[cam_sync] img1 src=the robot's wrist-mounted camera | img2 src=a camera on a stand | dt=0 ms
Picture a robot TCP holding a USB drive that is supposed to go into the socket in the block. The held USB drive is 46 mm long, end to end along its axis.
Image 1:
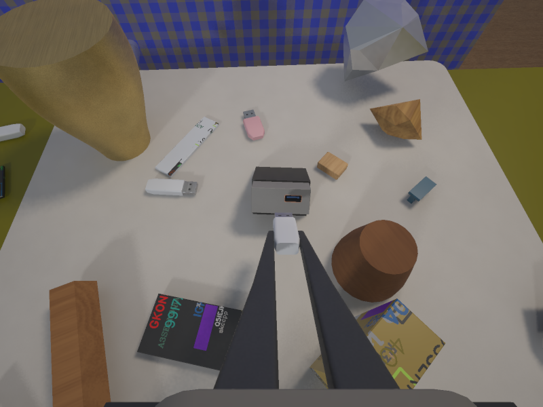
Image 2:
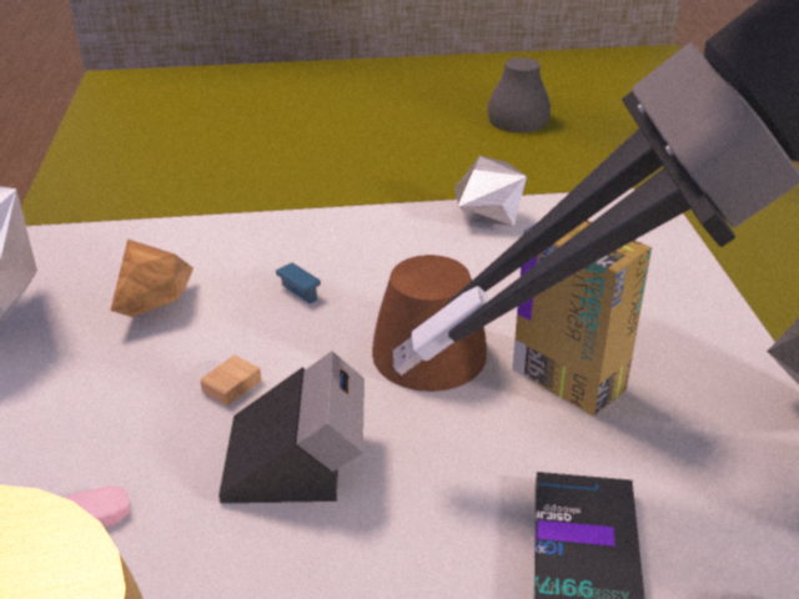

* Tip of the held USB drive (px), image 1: (283, 215)
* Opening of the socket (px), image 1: (293, 198)
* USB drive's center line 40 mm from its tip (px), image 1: (286, 243)
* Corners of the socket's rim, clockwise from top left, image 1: (285, 195), (301, 195), (301, 202), (284, 201)
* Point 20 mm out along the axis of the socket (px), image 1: (294, 208)
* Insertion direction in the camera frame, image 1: [0.03, -0.36, 0.93]
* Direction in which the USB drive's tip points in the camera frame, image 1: [0.00, -0.34, 0.94]
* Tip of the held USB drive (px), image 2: (396, 362)
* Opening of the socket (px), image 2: (344, 381)
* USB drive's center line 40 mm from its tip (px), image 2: (472, 307)
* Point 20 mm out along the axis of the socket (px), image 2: (379, 356)
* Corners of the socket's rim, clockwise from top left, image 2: (340, 367), (348, 374), (347, 394), (339, 387)
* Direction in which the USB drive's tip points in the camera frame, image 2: [-0.74, 0.57, 0.35]
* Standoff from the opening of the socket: 27 mm
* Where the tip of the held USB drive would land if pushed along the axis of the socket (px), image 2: (347, 396)
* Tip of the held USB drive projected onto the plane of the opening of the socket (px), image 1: (282, 201)
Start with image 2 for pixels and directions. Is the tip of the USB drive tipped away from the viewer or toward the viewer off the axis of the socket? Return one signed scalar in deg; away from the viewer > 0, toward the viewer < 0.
-1
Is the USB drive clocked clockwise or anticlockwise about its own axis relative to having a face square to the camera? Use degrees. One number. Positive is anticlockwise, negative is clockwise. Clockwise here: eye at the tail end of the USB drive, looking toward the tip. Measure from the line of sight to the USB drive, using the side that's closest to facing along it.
+33
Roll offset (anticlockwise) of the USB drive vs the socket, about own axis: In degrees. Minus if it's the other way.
+1
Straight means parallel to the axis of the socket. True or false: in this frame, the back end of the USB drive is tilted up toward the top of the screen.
True
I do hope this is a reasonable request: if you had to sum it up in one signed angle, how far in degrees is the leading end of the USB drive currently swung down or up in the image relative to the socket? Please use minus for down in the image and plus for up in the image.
-2°
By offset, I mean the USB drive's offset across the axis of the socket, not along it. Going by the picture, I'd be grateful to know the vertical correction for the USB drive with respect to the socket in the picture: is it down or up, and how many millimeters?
Up, 6 mm
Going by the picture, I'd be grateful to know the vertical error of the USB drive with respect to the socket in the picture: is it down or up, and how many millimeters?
Down, 6 mm
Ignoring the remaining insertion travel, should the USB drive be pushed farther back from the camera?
Yes.
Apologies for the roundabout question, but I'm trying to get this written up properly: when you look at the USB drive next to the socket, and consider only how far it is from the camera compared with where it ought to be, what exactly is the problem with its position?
It's too close to the camera
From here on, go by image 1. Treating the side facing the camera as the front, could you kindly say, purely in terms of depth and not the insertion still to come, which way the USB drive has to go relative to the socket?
Toward the front
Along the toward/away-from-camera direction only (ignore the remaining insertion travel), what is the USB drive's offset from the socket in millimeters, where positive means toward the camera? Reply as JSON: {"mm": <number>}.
{"mm": -1}
